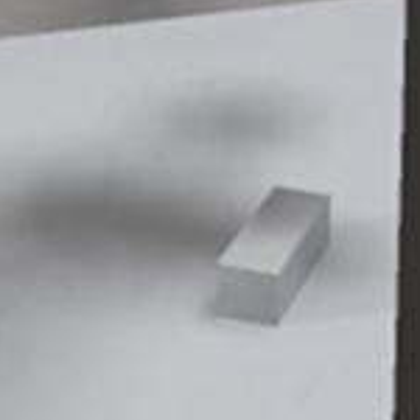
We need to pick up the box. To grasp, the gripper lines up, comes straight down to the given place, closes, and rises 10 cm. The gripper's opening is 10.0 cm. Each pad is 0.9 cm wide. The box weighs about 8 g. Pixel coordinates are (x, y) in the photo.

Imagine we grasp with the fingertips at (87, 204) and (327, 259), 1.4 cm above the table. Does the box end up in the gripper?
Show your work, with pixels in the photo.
Way in: clear.
The fingers overlap it by 0.8 cm from their tips.
Width at the pads: 2.2 cm
Once gripped, the pads press on it head-on.
Weight: about 8 g
Center of mass: (276, 253), 0.1 cm horizontally from the middle of where it's gripped
The pads can hold that.
Answer: Yes
